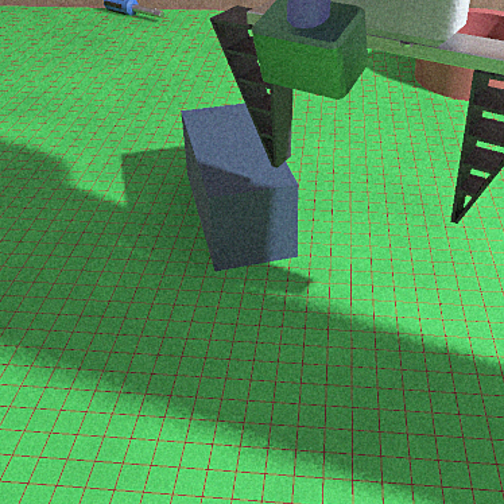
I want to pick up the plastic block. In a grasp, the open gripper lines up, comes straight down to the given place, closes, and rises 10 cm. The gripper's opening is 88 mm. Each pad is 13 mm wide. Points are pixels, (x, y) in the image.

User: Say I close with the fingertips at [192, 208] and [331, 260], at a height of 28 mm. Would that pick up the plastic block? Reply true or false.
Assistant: false
